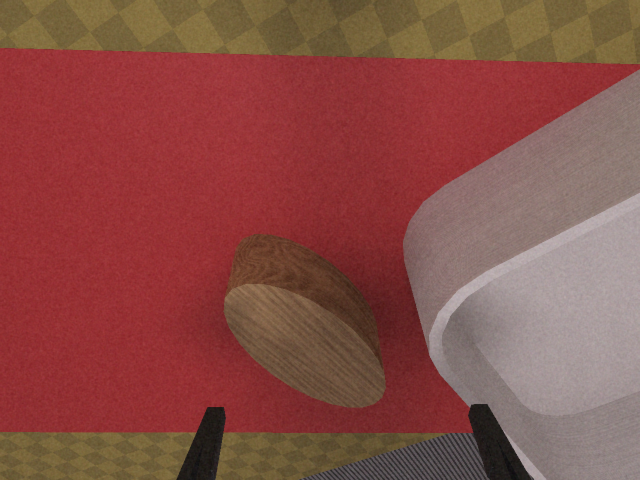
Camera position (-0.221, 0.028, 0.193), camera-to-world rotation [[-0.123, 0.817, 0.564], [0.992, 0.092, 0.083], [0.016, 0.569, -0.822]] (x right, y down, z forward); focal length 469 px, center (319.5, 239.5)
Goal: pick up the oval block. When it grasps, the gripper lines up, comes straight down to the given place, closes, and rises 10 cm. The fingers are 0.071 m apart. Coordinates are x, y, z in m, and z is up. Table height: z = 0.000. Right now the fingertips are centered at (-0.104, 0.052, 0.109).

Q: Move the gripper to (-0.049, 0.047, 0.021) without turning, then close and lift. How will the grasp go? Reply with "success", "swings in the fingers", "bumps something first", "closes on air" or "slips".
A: success

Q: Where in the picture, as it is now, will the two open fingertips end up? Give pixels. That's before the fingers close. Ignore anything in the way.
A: (240, 327) and (379, 326)

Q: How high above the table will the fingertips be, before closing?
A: 0.021 m
